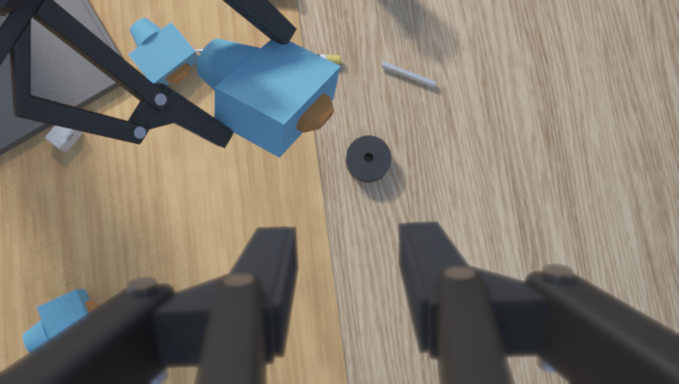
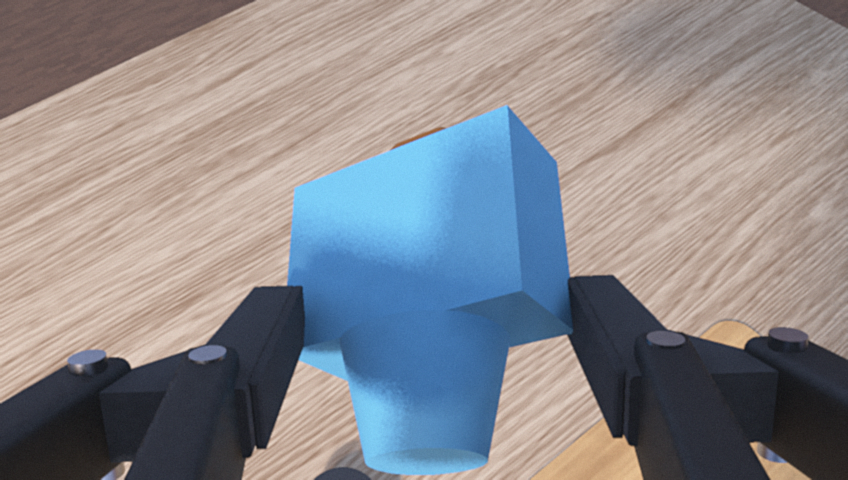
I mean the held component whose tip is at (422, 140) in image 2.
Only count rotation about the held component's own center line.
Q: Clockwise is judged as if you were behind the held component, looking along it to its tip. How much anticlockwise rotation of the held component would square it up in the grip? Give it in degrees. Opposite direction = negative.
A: -31
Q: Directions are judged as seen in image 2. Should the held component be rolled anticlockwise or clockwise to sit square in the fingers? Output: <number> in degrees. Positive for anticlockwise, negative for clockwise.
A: -31
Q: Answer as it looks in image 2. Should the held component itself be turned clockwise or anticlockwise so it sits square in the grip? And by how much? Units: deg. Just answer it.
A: Clockwise, 31°
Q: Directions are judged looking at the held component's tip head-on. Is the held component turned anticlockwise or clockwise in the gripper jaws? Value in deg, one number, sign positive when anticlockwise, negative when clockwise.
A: -31
